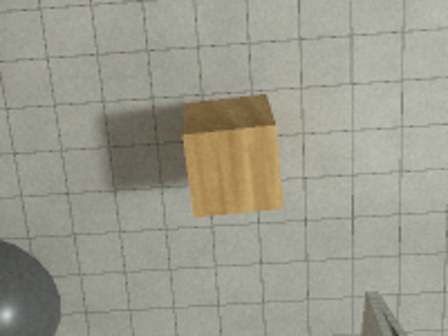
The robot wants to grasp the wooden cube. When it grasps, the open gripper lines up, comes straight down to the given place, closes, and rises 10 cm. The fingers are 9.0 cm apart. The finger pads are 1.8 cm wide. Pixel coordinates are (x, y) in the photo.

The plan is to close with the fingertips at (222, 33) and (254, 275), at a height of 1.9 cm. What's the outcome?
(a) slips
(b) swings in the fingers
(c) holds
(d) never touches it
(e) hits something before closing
c
